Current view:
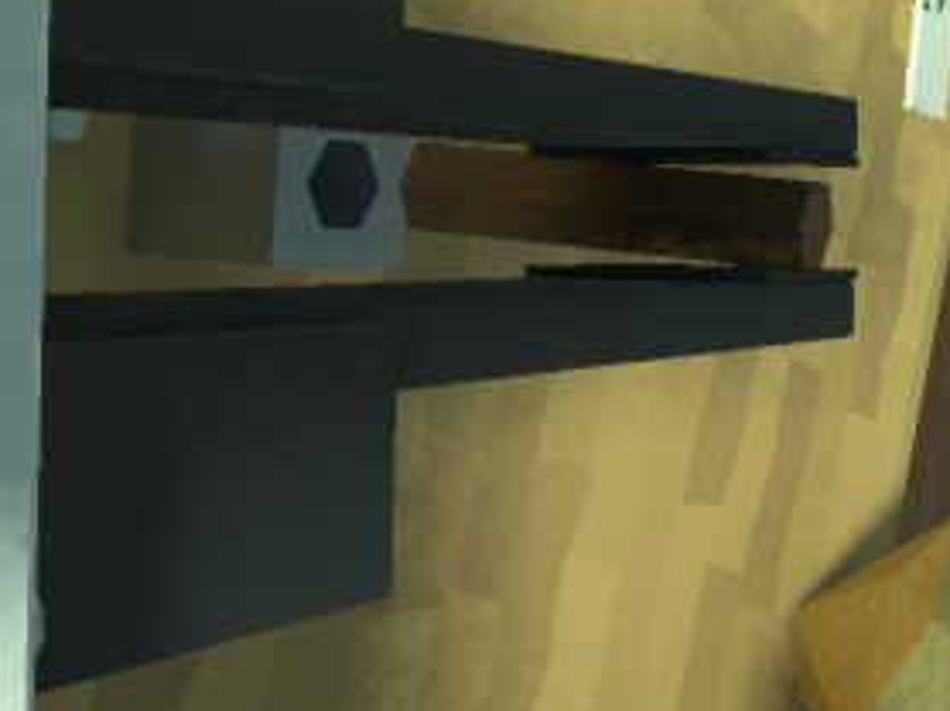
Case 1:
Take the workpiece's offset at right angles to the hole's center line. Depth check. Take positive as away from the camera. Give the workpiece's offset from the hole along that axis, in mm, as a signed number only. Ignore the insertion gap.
-3
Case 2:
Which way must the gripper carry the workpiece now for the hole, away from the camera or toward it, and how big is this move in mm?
Away from the camera, 3 mm.
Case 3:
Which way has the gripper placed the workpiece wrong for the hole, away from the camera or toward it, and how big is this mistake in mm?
Toward the camera, 3 mm.
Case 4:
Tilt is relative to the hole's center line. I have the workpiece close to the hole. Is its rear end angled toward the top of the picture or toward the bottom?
Bottom
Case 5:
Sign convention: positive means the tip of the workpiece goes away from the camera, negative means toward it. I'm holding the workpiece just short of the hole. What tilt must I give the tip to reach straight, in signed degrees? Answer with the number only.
9.0
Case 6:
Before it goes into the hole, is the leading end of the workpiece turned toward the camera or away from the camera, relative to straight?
toward
